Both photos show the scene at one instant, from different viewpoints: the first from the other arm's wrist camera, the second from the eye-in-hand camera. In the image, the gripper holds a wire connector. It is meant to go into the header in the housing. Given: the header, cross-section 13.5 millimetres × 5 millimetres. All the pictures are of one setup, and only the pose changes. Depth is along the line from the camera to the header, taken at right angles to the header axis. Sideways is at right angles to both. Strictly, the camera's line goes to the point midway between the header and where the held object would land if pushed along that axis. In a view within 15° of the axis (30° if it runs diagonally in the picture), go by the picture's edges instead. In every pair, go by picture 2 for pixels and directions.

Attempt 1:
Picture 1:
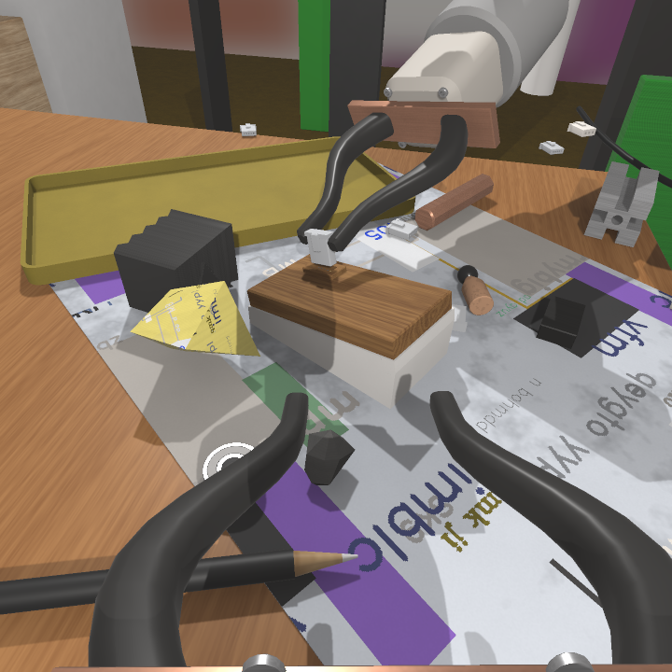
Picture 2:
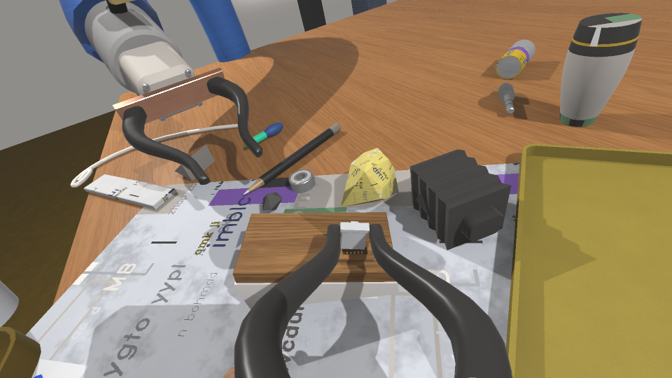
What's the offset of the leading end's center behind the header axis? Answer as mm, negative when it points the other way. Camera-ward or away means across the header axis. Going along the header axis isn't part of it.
1

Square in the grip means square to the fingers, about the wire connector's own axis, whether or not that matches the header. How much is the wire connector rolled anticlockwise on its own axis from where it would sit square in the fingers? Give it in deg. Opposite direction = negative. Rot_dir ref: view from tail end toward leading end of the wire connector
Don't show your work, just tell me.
0

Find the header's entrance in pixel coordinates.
x=354, y=250

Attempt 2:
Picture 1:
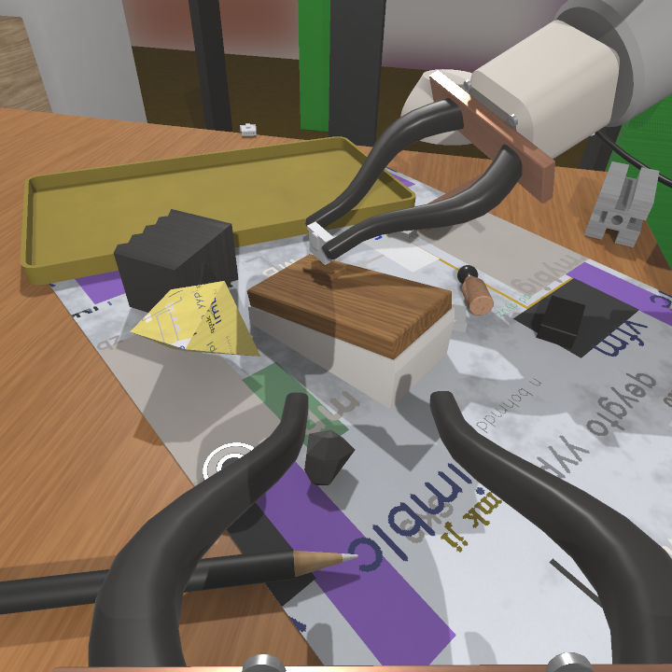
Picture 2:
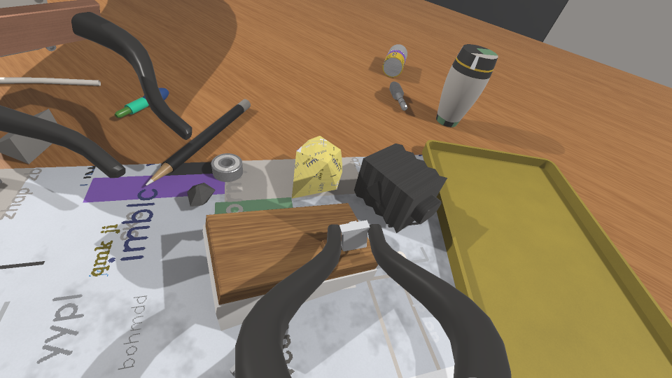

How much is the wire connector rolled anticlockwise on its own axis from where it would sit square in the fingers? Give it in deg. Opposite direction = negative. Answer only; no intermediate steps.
12

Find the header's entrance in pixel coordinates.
x=341, y=245

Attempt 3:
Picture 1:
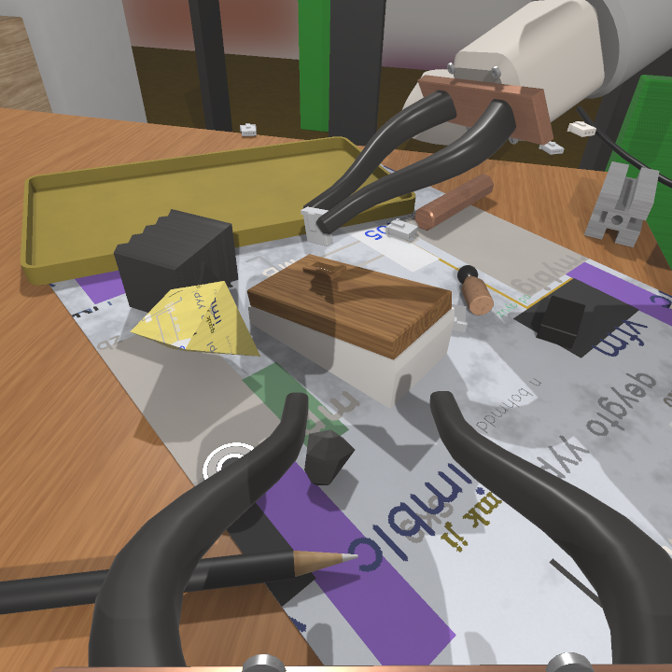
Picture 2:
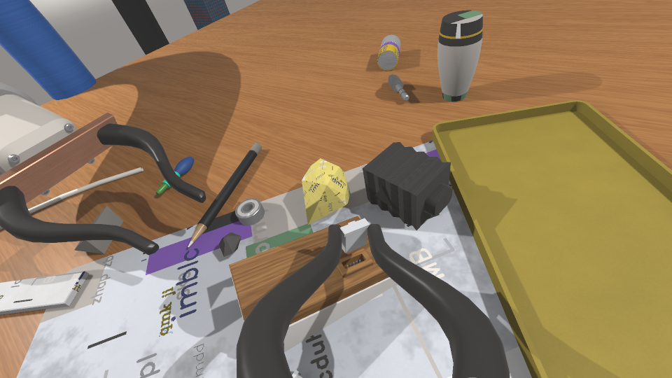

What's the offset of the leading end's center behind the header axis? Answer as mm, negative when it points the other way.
0

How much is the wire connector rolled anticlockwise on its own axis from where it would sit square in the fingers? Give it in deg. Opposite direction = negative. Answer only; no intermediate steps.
27

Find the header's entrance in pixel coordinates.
x=353, y=261

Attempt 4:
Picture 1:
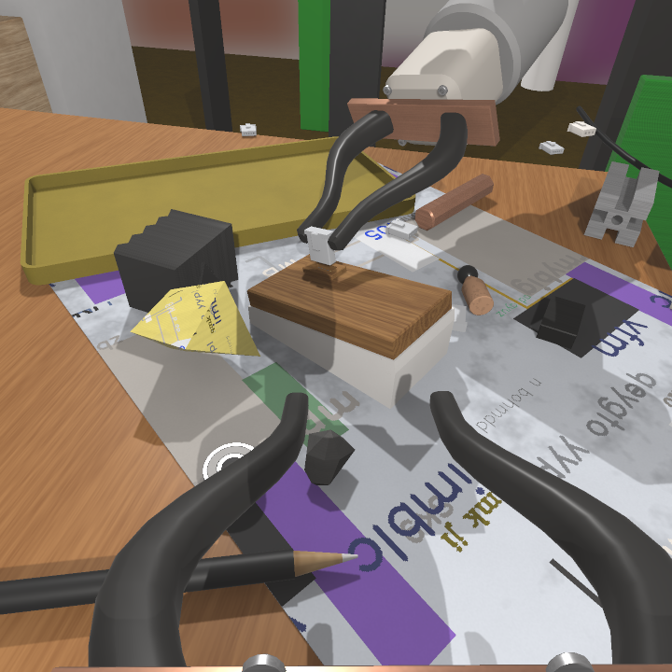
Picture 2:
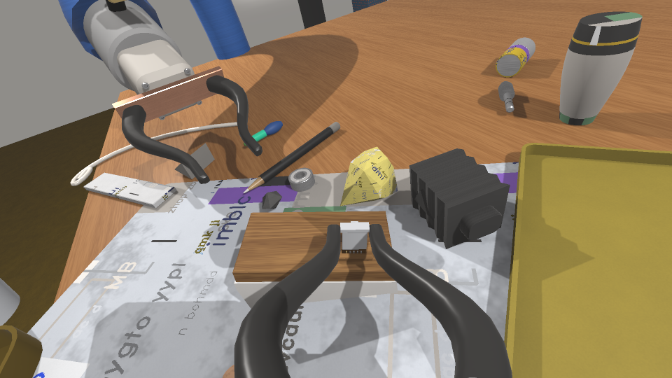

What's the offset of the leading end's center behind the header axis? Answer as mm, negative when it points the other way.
0

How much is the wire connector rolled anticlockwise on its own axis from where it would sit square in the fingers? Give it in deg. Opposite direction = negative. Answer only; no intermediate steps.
0

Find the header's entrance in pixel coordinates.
x=353, y=249

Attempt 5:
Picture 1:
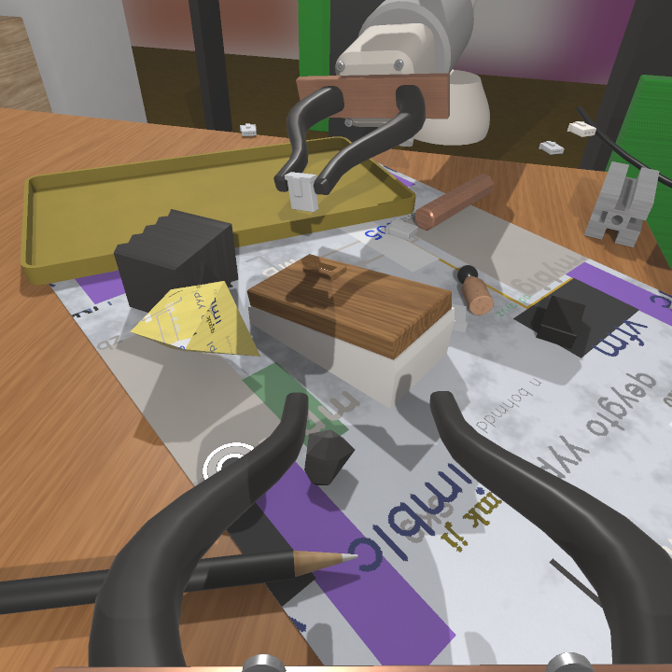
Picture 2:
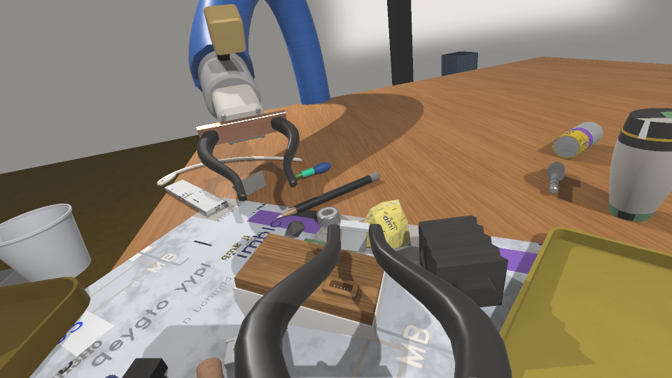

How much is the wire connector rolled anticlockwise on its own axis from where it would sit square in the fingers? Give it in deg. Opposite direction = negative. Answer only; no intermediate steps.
-11

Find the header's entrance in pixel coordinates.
x=341, y=285

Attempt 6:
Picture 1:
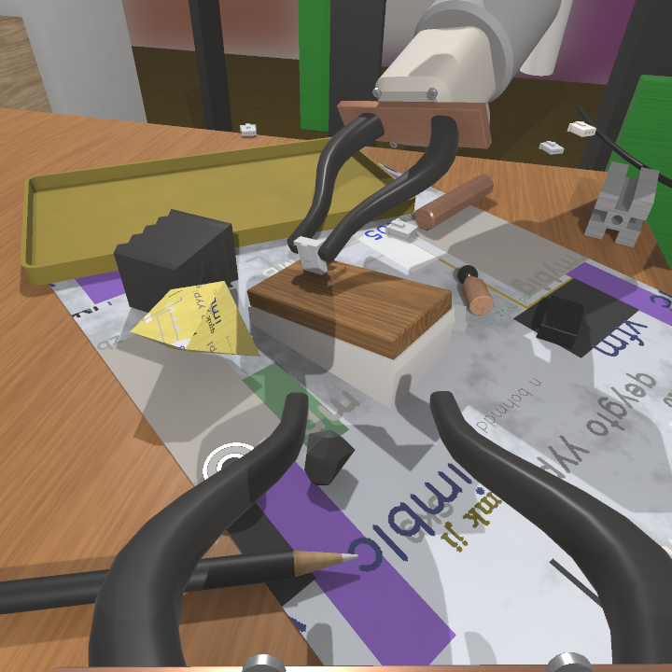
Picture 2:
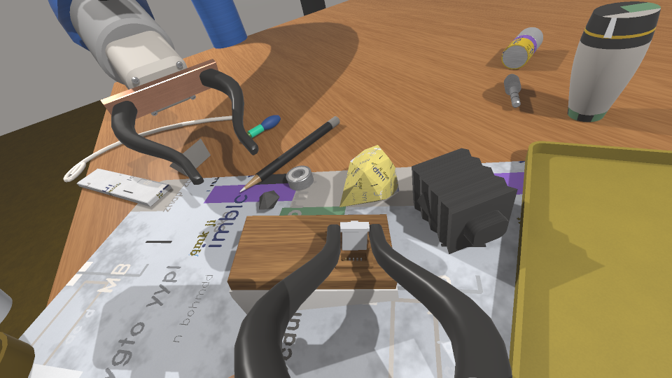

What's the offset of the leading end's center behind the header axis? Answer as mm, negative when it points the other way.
6

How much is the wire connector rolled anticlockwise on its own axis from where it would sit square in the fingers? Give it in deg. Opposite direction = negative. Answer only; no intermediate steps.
0

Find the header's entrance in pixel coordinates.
x=353, y=256
